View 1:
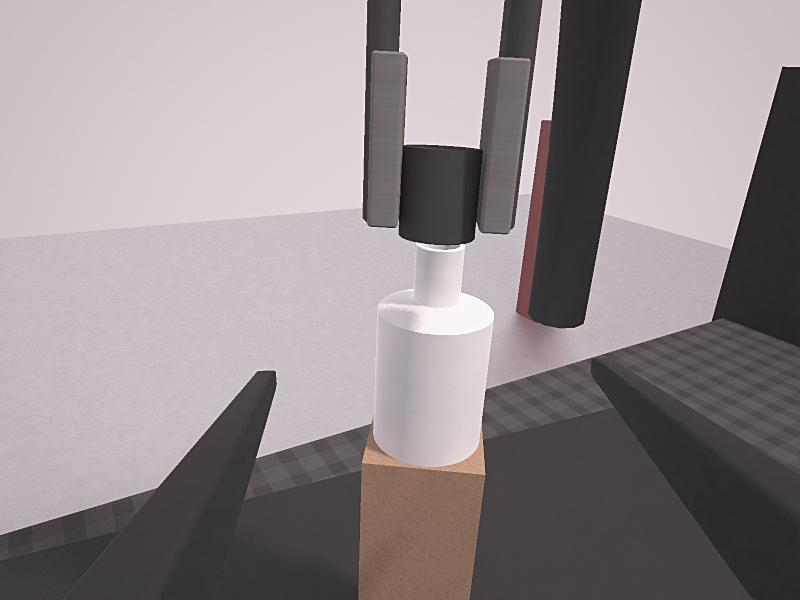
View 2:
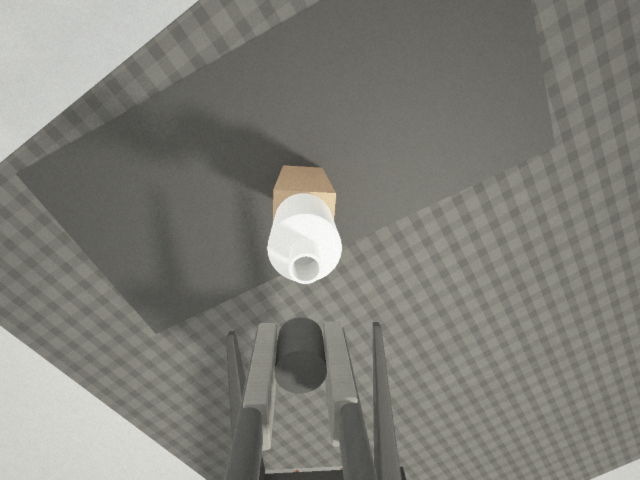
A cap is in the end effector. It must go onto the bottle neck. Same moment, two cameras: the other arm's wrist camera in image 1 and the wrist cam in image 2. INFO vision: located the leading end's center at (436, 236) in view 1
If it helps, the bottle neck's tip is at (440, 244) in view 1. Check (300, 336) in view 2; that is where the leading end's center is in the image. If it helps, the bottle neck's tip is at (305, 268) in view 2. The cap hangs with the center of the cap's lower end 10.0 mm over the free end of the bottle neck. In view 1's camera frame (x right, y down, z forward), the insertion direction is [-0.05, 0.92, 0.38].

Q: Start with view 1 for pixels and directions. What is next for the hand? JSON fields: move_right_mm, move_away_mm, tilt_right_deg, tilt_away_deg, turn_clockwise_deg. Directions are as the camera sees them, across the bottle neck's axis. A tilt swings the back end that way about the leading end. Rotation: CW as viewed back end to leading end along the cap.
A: {"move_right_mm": 1.4, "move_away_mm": 28.7, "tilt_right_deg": 0, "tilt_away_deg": -3, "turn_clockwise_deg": 0}
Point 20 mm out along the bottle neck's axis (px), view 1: (445, 179)
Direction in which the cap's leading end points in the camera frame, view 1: [-0.05, 0.94, 0.32]
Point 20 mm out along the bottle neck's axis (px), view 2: (306, 292)
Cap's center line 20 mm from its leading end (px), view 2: (300, 368)
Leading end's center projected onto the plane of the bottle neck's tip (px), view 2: (300, 322)
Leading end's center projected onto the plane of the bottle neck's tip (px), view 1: (433, 273)
